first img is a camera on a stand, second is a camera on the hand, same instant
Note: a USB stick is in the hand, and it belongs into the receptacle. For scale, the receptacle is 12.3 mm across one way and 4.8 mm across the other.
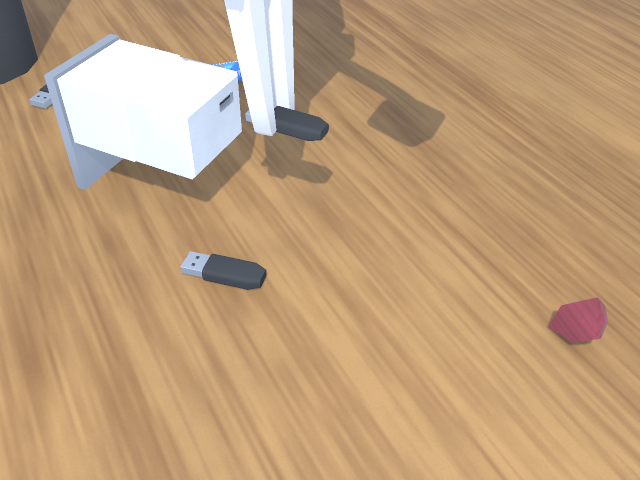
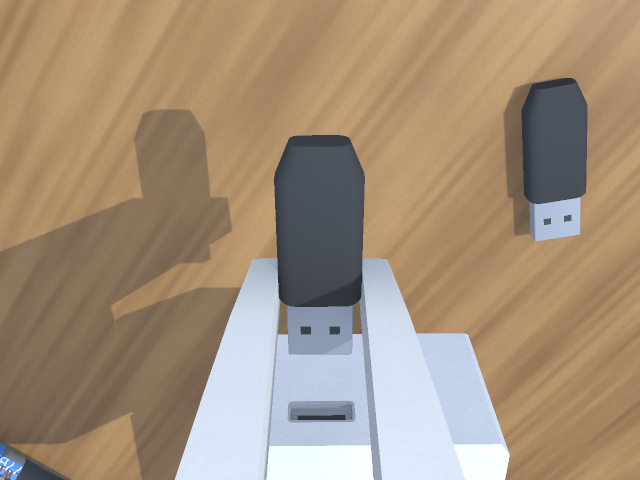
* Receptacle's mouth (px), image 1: (226, 101)
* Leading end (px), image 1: (251, 111)
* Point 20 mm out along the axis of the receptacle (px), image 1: (260, 111)
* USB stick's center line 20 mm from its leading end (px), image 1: (285, 121)
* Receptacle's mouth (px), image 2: (321, 411)
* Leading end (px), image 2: (320, 347)
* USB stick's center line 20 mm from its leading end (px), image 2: (319, 257)
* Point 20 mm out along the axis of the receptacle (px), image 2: (321, 330)
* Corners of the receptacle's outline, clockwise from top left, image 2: (291, 403), (351, 402), (352, 419), (290, 420)
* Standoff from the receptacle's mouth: 1.46 cm
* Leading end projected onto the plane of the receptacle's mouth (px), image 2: (320, 405)
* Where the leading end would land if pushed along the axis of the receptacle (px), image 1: (226, 104)

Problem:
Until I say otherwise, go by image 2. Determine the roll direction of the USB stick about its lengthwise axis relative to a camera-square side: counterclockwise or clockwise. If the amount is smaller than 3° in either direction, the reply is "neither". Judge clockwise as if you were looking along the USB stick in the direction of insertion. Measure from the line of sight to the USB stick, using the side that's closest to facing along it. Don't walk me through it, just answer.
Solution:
neither

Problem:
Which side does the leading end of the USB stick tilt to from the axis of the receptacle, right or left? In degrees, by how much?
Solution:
0°

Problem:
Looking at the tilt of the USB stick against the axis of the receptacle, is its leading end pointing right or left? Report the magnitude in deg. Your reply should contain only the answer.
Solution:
0°

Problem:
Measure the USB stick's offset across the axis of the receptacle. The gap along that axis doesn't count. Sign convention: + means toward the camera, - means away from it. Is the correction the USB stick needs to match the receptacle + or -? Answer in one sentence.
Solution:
The correction is +.

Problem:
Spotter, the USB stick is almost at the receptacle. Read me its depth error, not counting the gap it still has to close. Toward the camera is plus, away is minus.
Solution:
-1.7 mm

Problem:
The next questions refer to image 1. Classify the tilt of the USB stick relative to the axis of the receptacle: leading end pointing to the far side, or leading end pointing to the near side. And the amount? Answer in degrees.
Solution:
0°

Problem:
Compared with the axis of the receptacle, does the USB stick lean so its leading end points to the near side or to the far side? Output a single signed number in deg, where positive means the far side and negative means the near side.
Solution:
0
